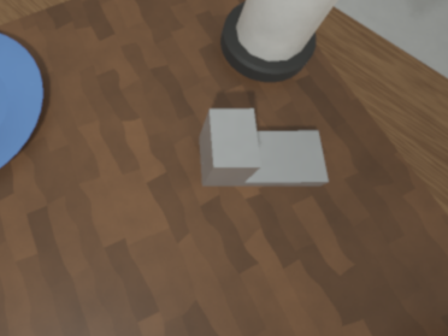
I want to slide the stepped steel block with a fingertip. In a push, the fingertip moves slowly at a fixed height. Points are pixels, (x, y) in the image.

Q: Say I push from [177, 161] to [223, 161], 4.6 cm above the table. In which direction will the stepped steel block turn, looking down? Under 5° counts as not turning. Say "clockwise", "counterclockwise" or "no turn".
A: counterclockwise

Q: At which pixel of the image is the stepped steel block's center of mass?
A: [244, 152]

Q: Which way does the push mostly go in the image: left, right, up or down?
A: right
